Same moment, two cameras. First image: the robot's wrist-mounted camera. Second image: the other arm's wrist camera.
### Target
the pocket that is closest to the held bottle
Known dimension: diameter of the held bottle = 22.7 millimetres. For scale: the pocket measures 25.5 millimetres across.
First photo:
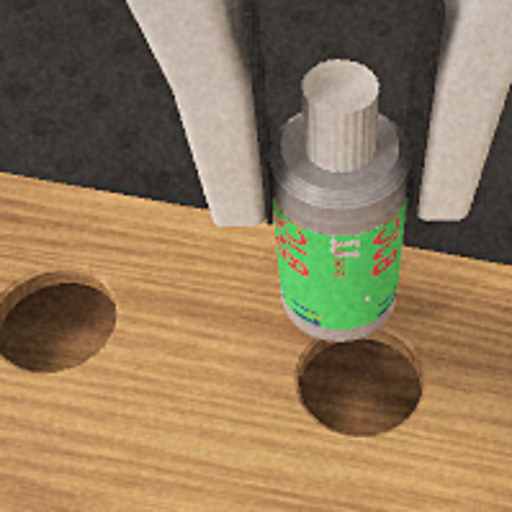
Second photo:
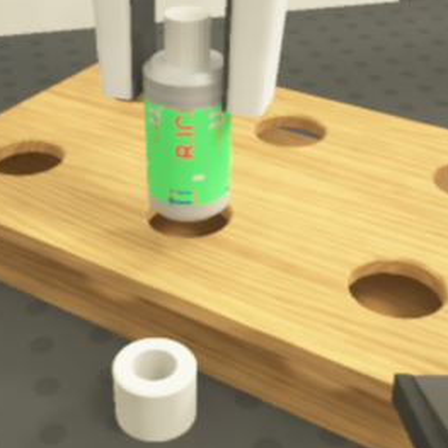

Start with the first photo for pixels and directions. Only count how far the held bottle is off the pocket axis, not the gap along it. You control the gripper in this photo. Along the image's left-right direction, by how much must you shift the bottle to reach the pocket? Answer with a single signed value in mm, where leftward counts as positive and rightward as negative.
-4.9 mm
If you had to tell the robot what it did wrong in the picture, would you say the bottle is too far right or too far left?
I'd say it's too far left.
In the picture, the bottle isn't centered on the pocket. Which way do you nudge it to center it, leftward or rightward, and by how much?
Rightward, 4.9 mm
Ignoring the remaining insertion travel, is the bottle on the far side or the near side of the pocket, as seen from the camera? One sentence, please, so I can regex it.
It is on the far side.
